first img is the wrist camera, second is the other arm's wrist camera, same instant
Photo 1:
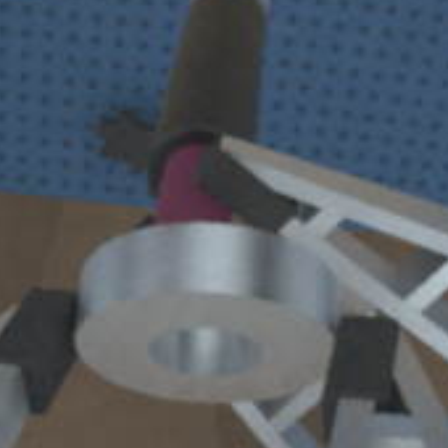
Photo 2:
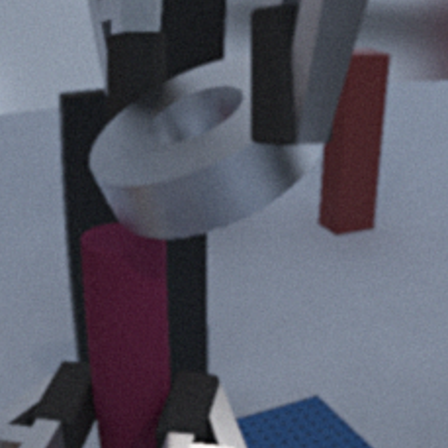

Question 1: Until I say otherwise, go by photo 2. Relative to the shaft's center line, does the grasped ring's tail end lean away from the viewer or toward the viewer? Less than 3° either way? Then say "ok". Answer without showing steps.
Toward
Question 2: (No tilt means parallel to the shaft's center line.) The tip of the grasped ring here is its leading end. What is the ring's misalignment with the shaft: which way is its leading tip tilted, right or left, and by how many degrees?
Right, 24 degrees
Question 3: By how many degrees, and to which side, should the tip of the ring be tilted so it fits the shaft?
24° to the left
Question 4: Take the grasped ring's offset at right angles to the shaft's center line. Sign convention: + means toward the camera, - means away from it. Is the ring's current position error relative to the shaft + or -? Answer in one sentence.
The error is -.
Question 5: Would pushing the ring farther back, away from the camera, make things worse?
Yes
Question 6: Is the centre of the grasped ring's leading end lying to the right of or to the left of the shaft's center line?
Right
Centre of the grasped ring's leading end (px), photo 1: (209, 288)
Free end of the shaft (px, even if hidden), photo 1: (179, 320)
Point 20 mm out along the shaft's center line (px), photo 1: (166, 428)
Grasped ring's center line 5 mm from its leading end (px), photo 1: (208, 328)
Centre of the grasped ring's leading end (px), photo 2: (218, 165)
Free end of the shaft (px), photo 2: (123, 237)
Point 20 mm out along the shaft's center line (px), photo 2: (121, 84)
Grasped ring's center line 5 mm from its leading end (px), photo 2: (204, 133)
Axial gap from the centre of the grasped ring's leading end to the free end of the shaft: 9.3 mm
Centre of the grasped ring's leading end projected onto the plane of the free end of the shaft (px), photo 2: (217, 233)
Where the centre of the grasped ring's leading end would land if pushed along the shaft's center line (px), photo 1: (214, 243)
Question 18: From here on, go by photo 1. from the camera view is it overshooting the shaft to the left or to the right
to the right
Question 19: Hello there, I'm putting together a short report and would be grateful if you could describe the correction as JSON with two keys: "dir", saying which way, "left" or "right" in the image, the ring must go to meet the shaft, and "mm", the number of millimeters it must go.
{"dir": "left", "mm": 3.2}
